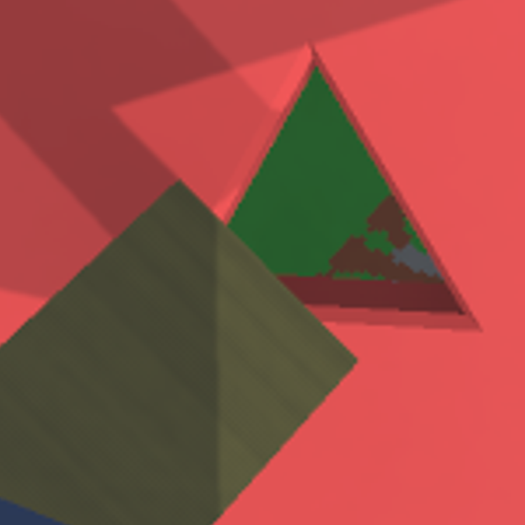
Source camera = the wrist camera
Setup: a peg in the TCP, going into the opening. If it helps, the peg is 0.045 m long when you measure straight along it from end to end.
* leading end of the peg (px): [226, 311]
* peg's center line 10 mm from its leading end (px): [78, 462]
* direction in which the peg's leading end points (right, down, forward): [0.49, -0.51, 0.70]
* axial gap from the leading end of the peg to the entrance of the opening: 4.9 mm
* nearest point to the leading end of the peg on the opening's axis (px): [271, 285]
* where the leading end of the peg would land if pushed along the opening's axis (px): [270, 255]
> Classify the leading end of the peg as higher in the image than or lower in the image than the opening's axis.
lower
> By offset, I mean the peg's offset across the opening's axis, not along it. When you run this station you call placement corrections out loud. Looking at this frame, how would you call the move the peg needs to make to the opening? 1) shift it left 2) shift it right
2
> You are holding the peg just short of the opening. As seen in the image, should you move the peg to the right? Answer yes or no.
Yes
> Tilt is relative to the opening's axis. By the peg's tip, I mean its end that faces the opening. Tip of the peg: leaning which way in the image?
Right
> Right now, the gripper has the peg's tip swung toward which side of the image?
Right
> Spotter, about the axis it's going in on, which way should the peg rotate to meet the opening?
Clockwise
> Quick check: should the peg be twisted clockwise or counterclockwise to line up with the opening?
clockwise
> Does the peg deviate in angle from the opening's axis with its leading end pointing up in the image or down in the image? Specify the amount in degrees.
up, 6°
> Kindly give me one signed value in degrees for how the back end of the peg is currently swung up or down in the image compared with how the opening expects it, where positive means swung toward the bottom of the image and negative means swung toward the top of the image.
+6°
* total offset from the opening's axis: 1.7 mm
